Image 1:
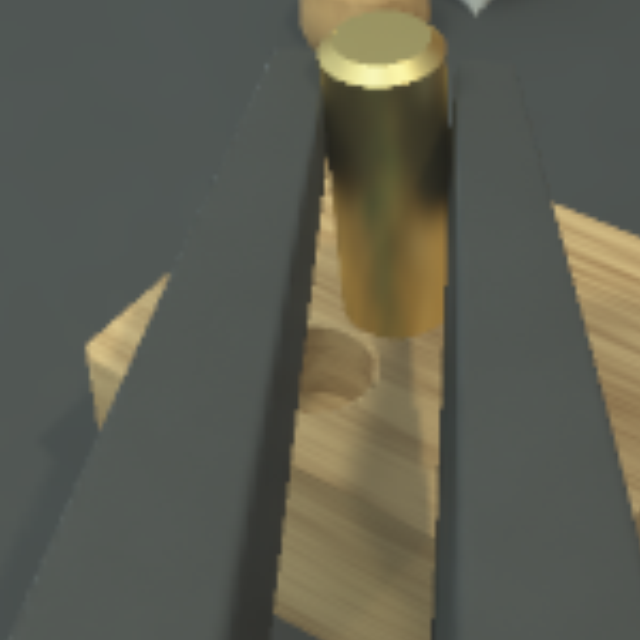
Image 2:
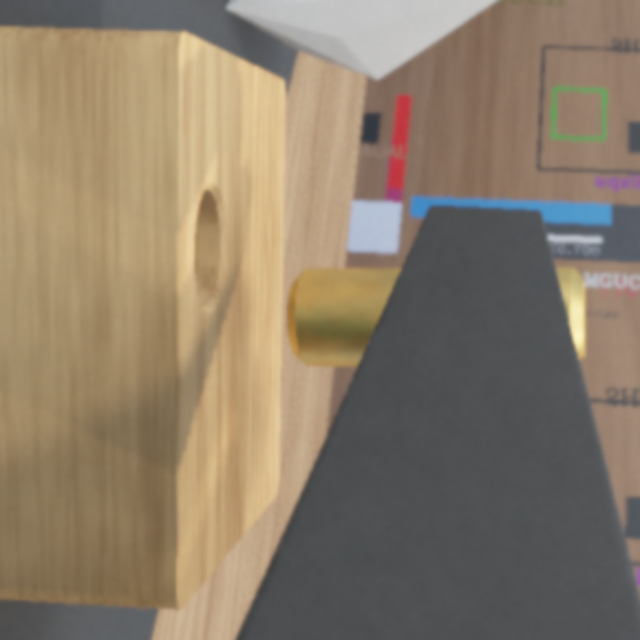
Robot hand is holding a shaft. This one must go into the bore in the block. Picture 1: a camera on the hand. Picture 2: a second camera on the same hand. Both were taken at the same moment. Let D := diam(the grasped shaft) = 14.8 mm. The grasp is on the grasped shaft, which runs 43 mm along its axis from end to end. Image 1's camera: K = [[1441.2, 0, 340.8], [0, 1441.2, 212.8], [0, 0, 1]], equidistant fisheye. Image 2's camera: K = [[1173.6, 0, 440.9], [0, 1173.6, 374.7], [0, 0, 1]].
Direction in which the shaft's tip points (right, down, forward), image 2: [-0.99, -0.01, 0.14]
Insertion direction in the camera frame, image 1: [-0.01, 0.78, 0.63]
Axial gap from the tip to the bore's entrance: 11.7 mm
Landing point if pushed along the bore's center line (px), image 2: [220, 314]
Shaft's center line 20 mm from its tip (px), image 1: [391, 192]
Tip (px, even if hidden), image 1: [399, 307]
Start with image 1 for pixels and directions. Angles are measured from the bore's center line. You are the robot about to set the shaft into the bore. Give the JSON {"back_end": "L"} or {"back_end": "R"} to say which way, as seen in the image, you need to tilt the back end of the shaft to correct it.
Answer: {"back_end": "R"}
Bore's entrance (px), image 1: [313, 364]
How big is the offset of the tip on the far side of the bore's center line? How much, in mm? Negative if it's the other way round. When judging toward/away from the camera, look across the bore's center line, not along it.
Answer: -0.8
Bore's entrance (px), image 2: [211, 248]
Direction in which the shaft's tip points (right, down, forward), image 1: [0.07, 0.76, 0.65]
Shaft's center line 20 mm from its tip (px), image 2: [428, 317]
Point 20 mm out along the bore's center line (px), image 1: [312, 254]
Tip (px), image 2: [297, 317]
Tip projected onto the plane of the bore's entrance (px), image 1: [396, 370]
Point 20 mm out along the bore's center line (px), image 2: [348, 254]
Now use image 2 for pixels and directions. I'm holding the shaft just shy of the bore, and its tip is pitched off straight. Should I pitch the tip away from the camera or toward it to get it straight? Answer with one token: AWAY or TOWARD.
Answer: TOWARD
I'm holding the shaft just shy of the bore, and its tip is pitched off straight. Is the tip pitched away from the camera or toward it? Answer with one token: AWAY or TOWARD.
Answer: AWAY
